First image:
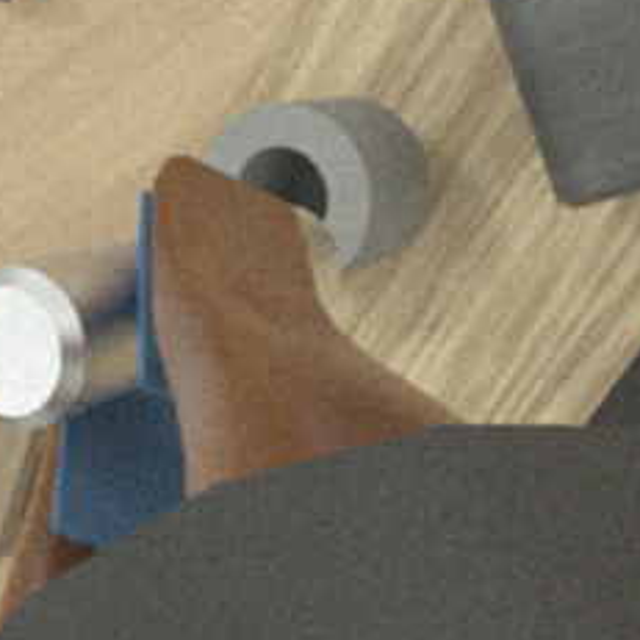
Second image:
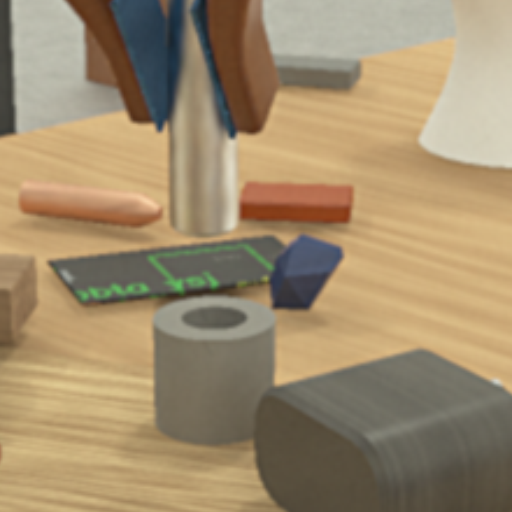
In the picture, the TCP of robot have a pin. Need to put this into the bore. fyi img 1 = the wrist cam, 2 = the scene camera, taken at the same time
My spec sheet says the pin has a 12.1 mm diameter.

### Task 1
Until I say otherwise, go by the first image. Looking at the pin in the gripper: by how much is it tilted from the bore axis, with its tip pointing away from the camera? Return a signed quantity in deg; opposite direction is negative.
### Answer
0
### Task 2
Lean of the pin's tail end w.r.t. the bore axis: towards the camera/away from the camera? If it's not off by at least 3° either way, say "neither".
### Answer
neither
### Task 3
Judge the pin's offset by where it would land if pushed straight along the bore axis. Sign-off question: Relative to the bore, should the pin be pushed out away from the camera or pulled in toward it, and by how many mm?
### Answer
Out away from the camera, 9.5 mm
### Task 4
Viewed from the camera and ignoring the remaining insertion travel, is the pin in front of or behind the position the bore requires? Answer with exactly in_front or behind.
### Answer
in_front
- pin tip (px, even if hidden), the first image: (290, 261)
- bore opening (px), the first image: (280, 197)
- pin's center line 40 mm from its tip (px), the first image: (72, 329)
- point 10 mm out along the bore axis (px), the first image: (242, 205)
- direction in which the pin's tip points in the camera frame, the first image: [0.51, -0.04, 0.86]
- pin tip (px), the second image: (204, 230)
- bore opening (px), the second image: (214, 317)
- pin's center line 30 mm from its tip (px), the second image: (203, 62)
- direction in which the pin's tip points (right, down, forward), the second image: [-0.03, 0.95, 0.31]
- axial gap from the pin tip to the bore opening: 2.10 cm
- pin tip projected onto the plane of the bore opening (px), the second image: (204, 341)
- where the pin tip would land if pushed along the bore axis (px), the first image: (367, 237)
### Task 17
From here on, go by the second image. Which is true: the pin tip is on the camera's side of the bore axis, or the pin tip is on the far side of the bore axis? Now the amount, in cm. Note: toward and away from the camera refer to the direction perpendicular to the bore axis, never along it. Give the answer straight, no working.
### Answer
camera's side, 1.17 cm
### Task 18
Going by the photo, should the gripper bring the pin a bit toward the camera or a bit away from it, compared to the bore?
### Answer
A bit away from the camera, 11.7 mm.
